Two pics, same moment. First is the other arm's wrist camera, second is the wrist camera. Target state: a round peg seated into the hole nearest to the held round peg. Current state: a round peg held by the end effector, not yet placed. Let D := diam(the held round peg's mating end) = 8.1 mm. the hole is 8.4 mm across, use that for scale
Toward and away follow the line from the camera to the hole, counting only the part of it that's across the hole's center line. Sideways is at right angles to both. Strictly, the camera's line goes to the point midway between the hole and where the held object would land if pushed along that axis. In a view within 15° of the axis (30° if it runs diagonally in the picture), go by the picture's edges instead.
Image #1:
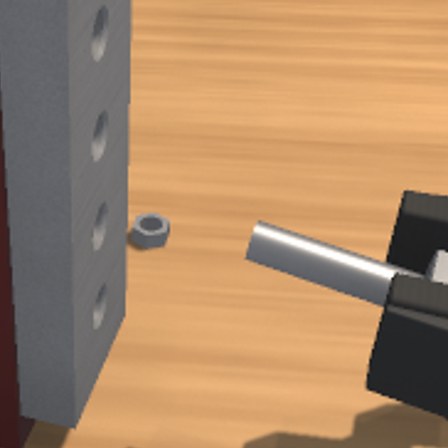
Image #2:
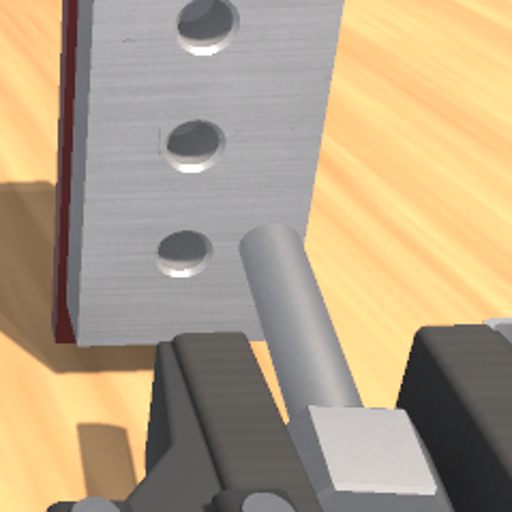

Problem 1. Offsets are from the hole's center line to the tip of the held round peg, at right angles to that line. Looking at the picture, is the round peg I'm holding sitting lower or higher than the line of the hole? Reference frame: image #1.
higher
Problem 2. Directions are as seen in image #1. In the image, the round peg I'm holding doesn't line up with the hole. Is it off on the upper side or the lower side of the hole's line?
upper
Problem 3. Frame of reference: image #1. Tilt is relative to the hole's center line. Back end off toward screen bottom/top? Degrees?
Toward screen bottom, 8°
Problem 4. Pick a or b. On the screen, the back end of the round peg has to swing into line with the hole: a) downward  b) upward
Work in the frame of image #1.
b
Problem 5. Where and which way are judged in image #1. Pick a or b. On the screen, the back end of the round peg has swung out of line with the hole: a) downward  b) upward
a
